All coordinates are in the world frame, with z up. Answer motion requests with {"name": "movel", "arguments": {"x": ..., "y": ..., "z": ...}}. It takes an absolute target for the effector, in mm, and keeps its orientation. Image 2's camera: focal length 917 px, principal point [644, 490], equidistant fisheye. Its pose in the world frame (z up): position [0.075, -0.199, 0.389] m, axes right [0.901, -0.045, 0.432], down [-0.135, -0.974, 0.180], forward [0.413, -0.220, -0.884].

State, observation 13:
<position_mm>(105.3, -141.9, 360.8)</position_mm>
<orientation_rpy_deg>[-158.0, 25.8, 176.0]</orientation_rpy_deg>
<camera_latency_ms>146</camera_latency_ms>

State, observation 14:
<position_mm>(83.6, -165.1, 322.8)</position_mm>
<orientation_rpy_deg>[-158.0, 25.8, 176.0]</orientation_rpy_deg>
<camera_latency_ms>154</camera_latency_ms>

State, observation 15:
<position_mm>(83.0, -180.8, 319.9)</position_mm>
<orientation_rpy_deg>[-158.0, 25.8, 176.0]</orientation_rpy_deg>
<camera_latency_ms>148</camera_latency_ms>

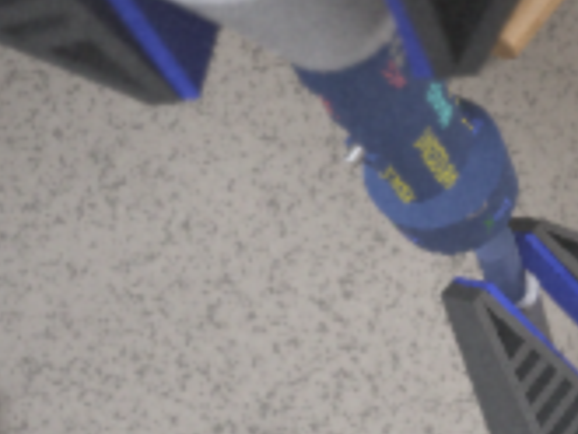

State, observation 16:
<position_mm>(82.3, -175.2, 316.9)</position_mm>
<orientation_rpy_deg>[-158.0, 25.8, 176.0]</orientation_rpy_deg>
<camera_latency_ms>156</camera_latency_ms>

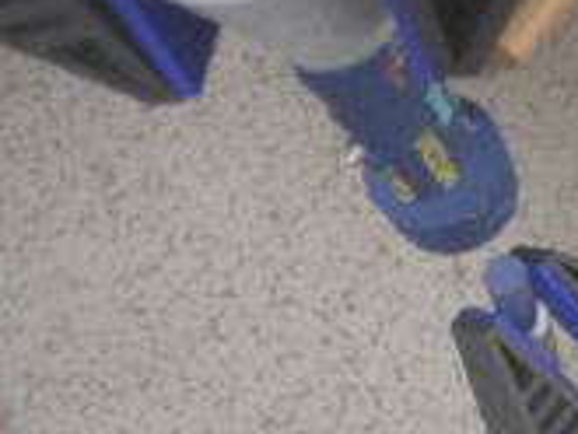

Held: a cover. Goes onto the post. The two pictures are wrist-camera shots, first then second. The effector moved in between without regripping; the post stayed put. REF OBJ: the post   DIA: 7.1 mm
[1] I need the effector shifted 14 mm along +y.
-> {"name": "movel", "arguments": {"x": 82.3, "y": -161.2, "z": 316.9}}
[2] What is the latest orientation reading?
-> [-158.0, 25.8, 176.0]
